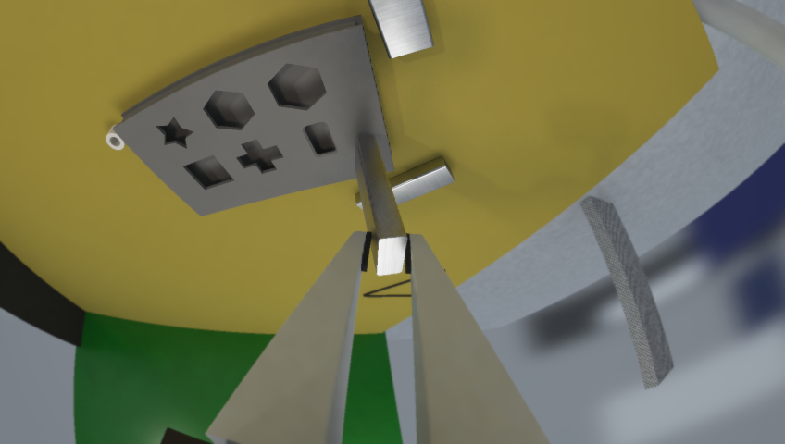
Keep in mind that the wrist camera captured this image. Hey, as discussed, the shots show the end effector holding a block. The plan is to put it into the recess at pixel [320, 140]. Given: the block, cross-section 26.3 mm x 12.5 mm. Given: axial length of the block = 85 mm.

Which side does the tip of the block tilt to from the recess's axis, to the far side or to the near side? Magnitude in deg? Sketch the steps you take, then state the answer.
Tip at x=364, y=152
50 mm back along its center line: x=377, y=204
If it were straight, that would be at x=372, y=218
The difference has a component of 11.7 px to the near side
At about 1.04 px/mm, that's 11.7 / 1.04 = 11.2 mm
Its rear end leans asin(11.2 / 50) = 13° that way, so its tip points to the far side
Answer: 13 degrees to the far side
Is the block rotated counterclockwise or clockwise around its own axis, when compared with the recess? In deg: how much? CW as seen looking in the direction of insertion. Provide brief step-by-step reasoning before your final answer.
Across its tip, its midline runs from x=354, y=153 to x=374, y=151
Matched to the recess, that would run from x=355, y=155 to x=373, y=149
So it's rolled about 15° clockwise
Answer: 15 degrees clockwise
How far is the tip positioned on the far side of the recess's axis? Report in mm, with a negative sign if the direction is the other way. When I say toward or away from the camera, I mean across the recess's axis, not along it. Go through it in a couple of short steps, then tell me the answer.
Tip at x=364, y=152, recess at x=320, y=140
Gap along the axis ≈ 10.4 mm
Pushed straight in, it lands at x=363, y=141
Its miss has a component of 3.0 px to the far side
Scale that way ≈ 1.1 px/mm
Offset = 3.0 / 1.1 = 2.7 mm
Answer: 2.7
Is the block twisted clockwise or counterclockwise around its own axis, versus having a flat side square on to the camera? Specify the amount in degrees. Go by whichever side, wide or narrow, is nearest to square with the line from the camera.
13 degrees clockwise
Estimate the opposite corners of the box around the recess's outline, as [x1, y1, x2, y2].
[303, 122, 336, 157]
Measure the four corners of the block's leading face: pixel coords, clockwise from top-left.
x=355, y=135, x=375, y=134, x=373, y=168, x=354, y=169
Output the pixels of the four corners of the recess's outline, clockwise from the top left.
x=303, y=128, x=324, y=122, x=336, y=152, x=317, y=157
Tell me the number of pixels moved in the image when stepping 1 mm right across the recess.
1.5
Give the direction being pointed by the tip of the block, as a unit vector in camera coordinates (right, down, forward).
[-0.22, -0.70, 0.68]
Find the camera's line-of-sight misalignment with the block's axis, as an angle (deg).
33
